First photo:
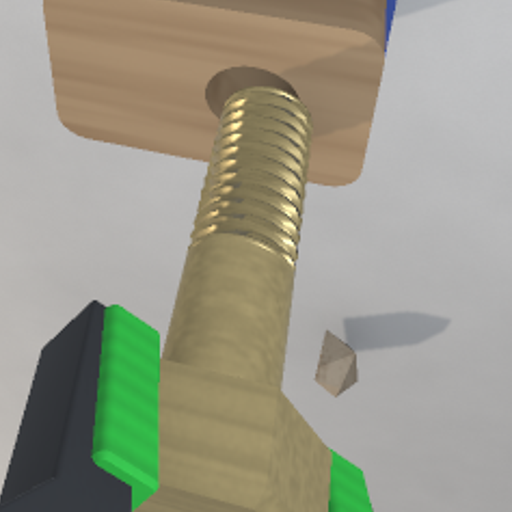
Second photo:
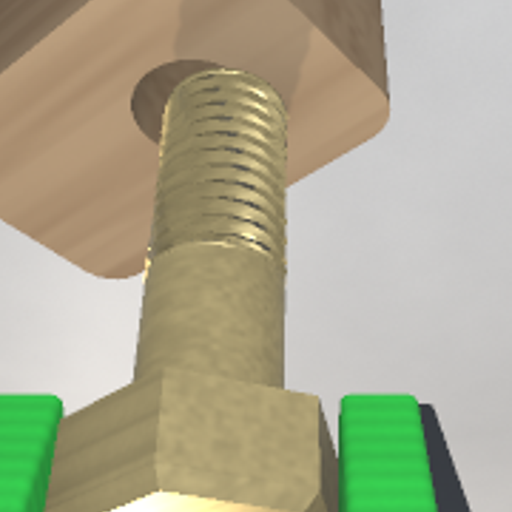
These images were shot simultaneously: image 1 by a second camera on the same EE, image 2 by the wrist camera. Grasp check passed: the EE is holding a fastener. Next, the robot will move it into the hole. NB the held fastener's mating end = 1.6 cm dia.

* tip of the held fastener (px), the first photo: (267, 116)
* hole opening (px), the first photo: (252, 101)
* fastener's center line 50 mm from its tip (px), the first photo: (208, 441)
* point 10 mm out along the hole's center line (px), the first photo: (242, 148)
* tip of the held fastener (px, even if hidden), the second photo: (226, 112)
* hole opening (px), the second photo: (195, 110)
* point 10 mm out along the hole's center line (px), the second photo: (190, 166)
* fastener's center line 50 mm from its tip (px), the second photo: (203, 464)
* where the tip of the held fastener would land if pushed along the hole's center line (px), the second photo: (226, 111)
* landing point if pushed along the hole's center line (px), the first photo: (267, 115)
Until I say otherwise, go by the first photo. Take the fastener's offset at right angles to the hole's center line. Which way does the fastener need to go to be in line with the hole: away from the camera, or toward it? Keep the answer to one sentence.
It needs to go toward the camera.
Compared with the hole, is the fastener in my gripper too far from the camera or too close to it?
It's too far from the camera.
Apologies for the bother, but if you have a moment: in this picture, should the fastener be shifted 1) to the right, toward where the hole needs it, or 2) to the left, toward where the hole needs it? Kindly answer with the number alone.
2
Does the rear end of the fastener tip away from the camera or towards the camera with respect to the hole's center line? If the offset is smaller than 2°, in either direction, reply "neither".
neither
